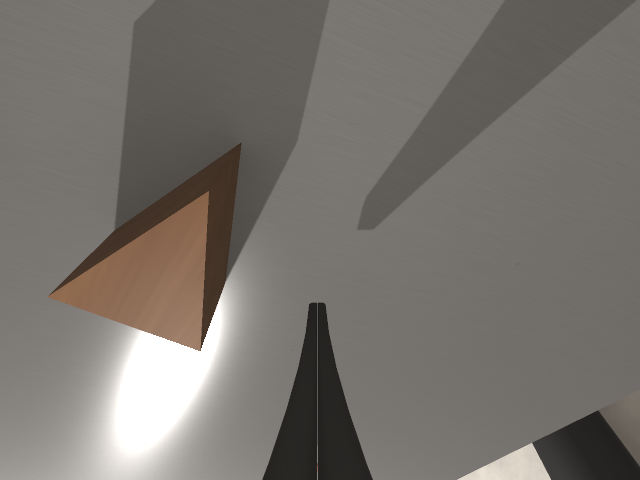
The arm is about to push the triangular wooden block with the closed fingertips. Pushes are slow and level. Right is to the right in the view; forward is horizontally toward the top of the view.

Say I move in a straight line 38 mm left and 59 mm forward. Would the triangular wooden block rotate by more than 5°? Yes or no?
Yes

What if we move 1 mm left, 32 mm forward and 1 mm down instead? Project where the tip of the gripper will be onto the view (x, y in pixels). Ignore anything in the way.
[314, 245]

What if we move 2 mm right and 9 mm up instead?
[323, 326]

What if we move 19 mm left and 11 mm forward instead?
[269, 290]

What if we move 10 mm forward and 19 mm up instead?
[317, 333]
